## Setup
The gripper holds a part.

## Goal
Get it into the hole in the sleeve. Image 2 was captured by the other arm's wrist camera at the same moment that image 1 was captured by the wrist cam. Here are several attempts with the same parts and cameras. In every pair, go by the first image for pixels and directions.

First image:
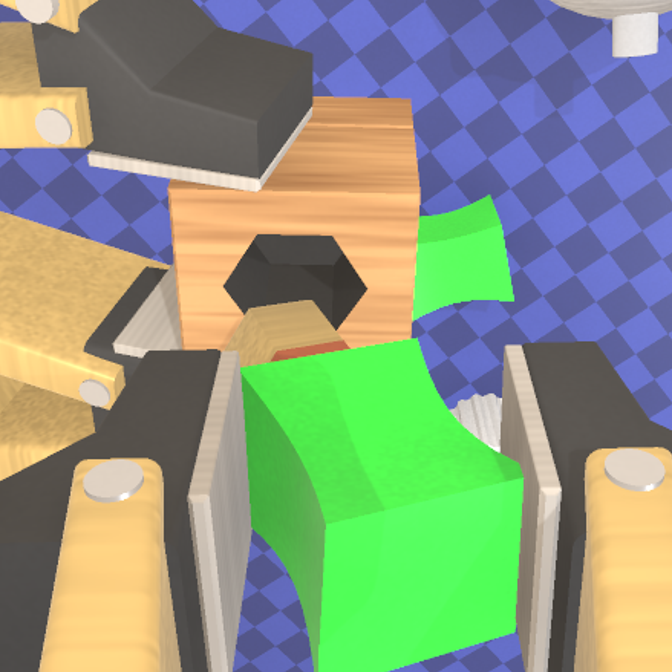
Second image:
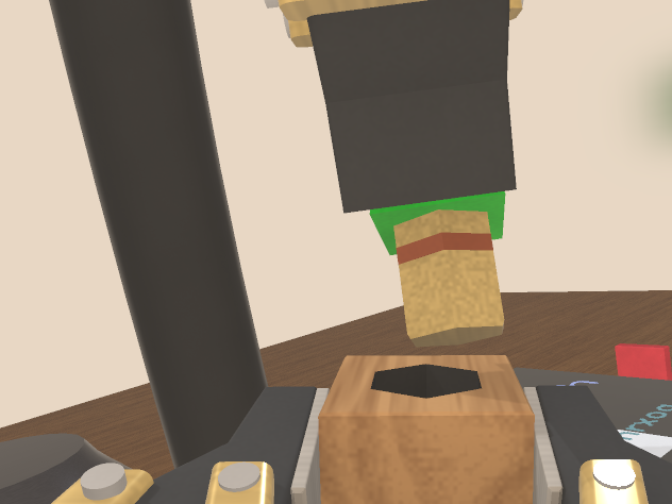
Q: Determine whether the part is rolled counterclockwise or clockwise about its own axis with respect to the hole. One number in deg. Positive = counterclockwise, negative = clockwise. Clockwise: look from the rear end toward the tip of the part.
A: -4
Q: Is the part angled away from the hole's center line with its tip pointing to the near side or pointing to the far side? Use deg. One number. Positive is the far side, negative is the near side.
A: 10
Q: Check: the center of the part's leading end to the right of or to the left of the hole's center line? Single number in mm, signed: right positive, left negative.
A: -1.4
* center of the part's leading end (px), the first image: (277,350)

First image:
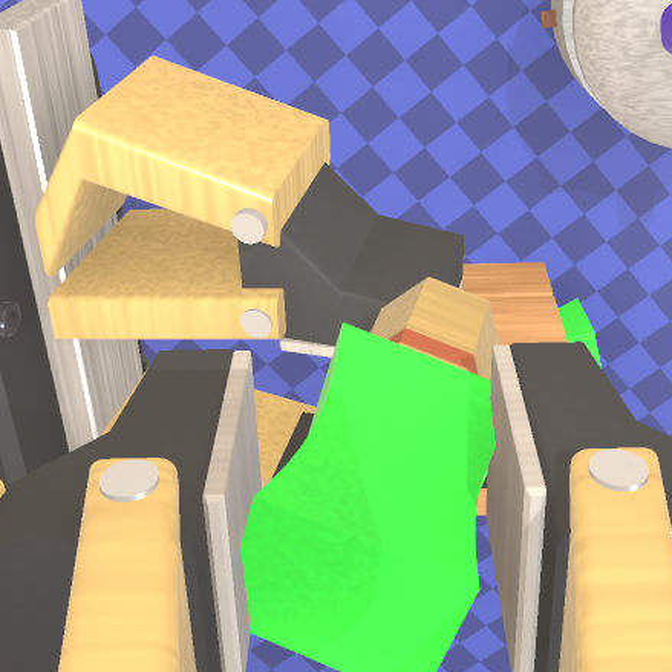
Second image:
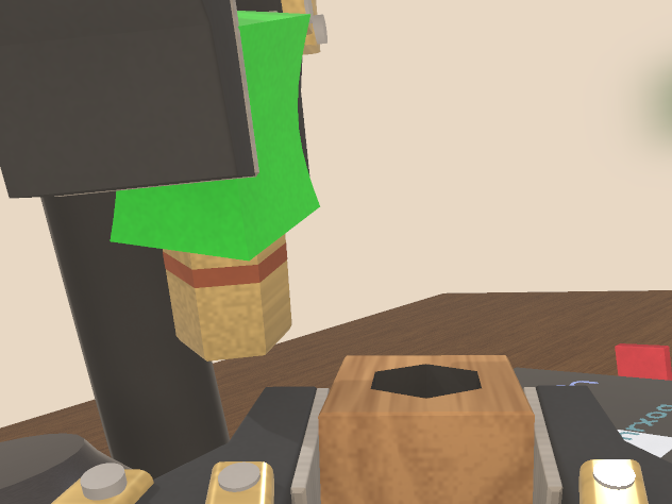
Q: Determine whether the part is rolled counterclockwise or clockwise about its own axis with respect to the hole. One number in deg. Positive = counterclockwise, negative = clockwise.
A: -16
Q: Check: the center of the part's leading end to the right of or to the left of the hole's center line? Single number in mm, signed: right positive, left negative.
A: -0.5
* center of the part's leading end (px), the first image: (443,327)

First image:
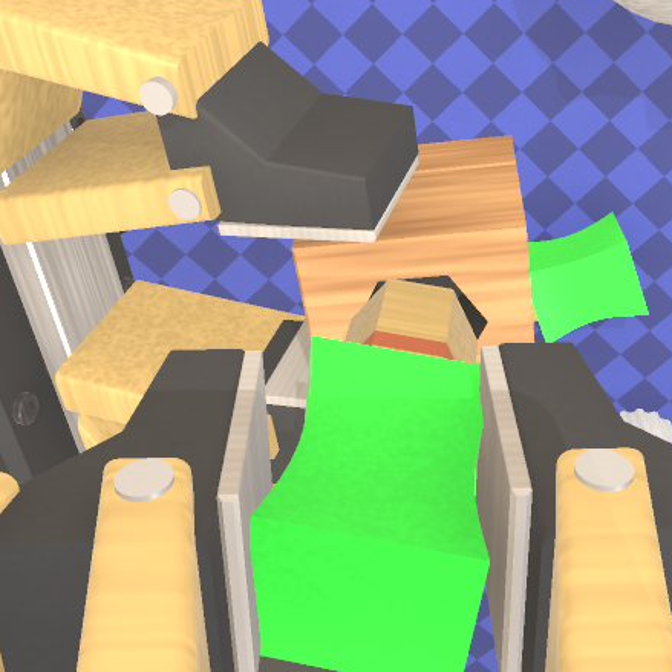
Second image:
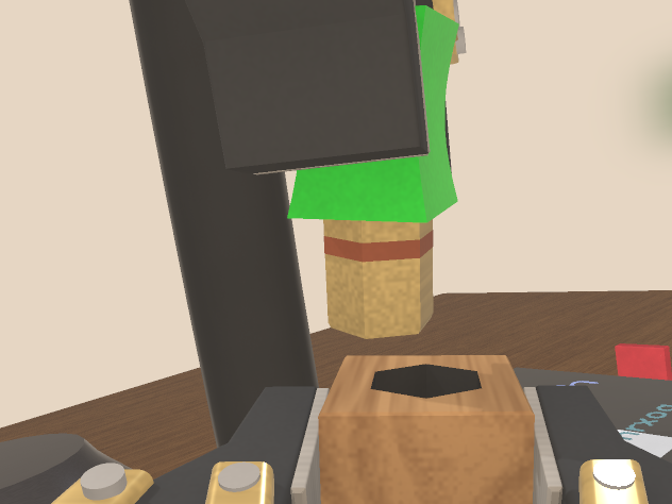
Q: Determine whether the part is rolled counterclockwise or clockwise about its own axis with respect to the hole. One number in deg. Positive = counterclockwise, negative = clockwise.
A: -14
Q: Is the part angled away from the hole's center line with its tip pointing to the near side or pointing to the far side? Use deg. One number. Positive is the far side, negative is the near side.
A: -1
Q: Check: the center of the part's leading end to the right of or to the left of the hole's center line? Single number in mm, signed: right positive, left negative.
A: -0.6
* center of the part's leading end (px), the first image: (414,326)

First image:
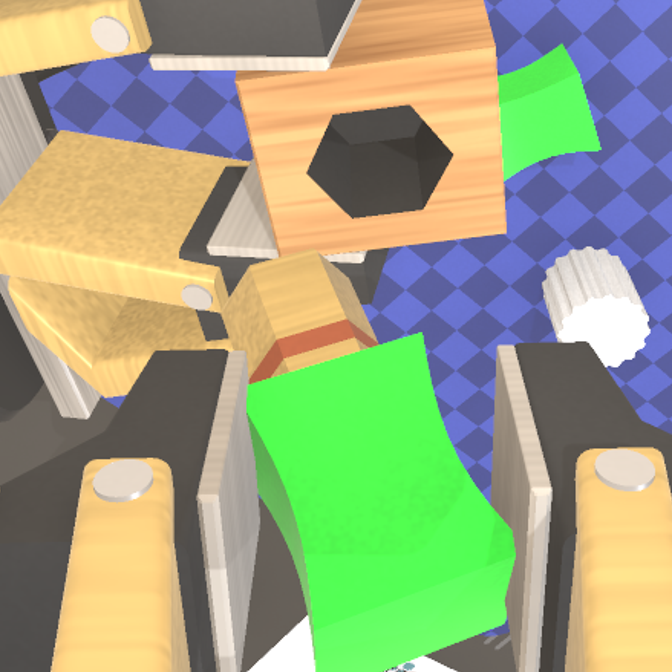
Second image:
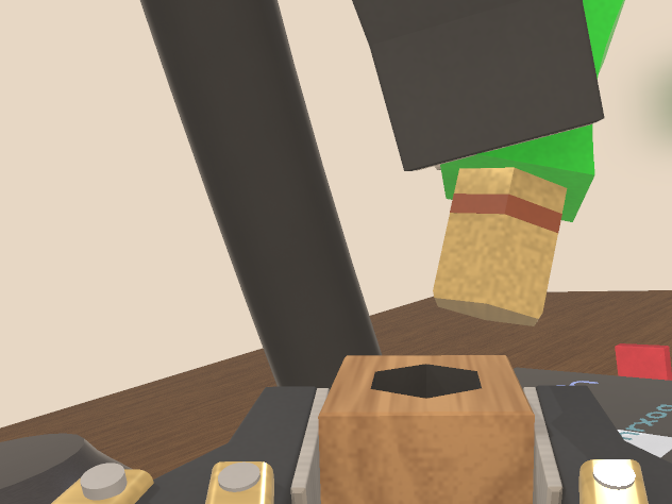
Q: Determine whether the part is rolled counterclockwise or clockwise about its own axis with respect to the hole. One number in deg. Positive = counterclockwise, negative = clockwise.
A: -7
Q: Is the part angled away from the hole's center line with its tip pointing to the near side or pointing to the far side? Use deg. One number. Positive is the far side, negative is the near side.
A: -10
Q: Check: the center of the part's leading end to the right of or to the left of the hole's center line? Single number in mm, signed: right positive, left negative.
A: -11.6
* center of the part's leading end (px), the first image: (284,291)

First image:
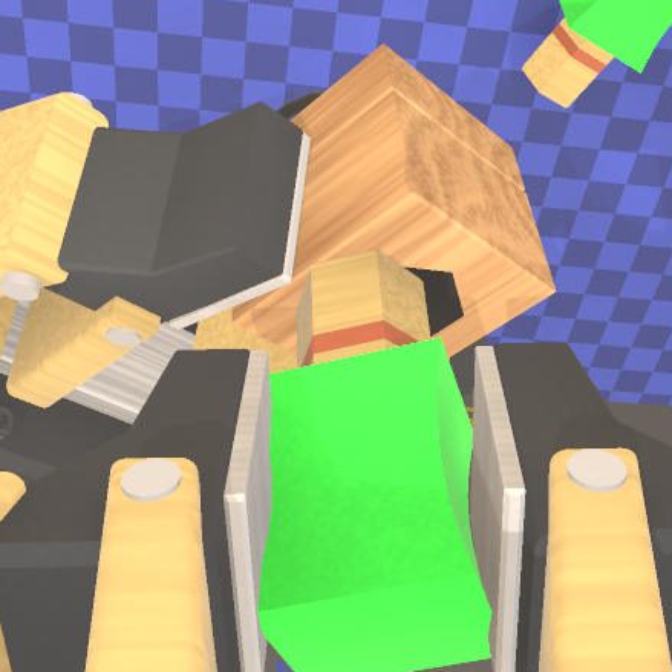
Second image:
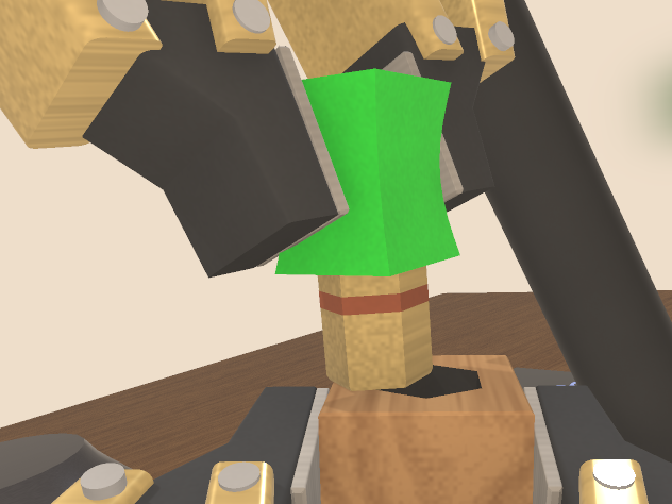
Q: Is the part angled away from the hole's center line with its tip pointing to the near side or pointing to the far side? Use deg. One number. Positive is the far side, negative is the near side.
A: 2
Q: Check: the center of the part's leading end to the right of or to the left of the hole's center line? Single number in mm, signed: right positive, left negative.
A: -4.3
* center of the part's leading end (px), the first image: (358,291)
